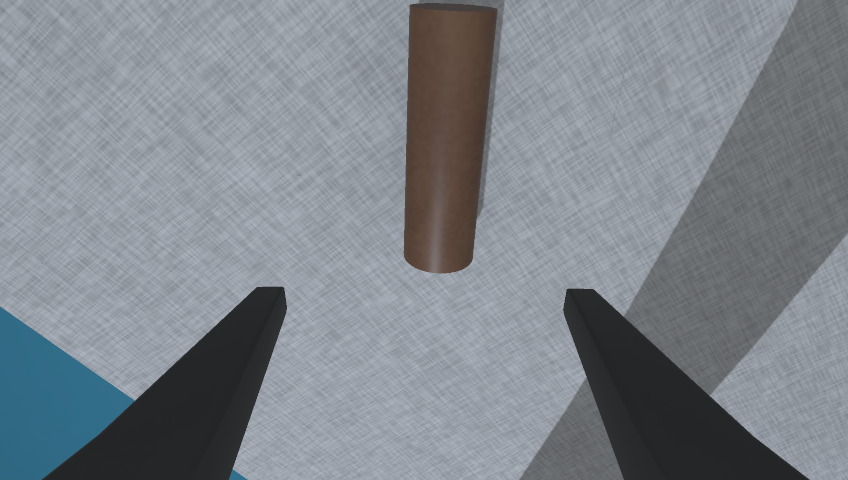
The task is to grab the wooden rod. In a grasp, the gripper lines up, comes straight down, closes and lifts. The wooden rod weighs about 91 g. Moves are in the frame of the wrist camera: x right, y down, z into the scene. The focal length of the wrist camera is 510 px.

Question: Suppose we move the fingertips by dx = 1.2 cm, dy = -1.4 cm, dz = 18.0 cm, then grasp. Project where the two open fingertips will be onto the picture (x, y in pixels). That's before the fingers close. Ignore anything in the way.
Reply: (391, 237) and (499, 238)

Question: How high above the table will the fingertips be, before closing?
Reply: 1.0 cm

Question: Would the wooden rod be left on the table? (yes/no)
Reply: no

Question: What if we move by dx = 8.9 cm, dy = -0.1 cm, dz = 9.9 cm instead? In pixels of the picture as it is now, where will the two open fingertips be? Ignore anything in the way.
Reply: (565, 269) and (713, 270)

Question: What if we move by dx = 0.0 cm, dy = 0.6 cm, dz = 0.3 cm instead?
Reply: (289, 321) and (561, 323)
